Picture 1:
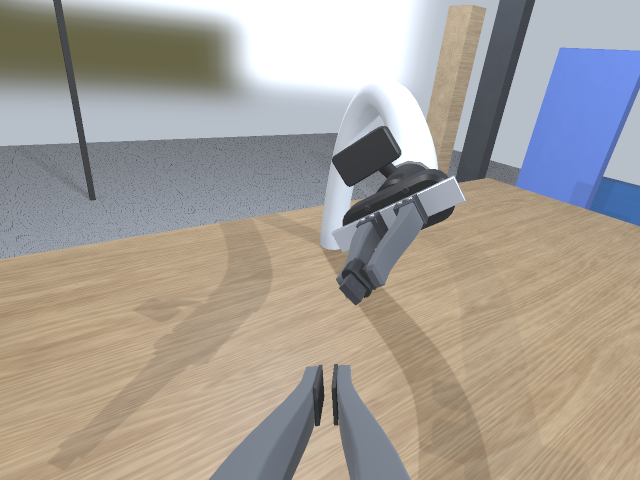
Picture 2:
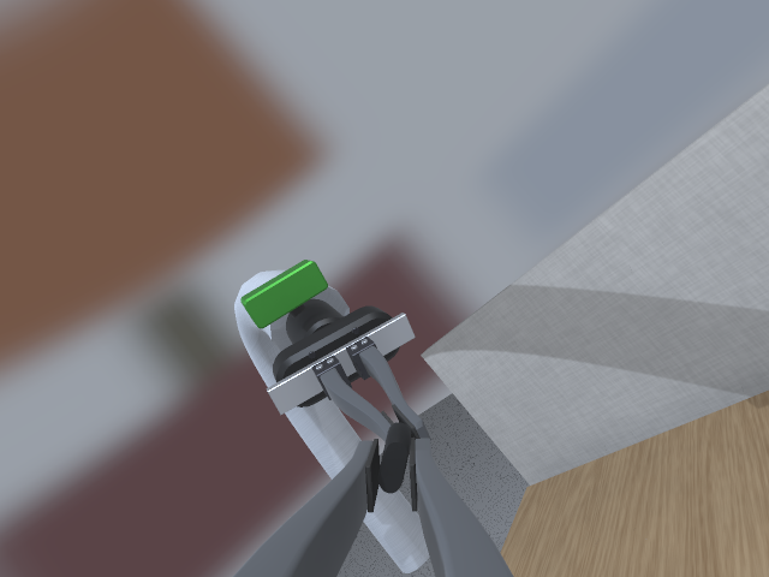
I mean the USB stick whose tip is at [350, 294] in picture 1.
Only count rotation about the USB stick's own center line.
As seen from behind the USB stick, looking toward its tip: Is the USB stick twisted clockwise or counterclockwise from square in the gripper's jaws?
clockwise

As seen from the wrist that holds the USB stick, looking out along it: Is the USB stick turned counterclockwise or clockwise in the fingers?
clockwise

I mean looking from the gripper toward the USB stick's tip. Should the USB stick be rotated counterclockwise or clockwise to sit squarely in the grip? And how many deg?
counterclockwise, 16.0°

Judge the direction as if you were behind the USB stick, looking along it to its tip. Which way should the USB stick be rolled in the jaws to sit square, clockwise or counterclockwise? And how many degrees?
counterclockwise, 16.0°
